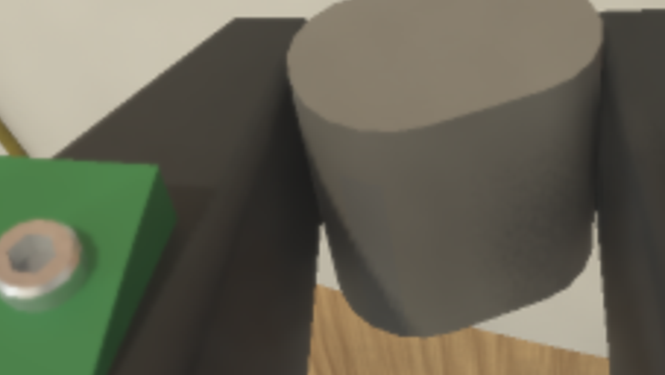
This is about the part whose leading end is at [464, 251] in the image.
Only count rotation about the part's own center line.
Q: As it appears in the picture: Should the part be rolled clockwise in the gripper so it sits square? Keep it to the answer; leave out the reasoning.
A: Yes
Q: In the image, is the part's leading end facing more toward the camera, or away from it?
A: Away
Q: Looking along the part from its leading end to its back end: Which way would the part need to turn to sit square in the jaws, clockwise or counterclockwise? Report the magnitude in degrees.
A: 22 degrees counterclockwise
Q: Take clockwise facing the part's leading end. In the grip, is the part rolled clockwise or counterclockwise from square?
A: Clockwise
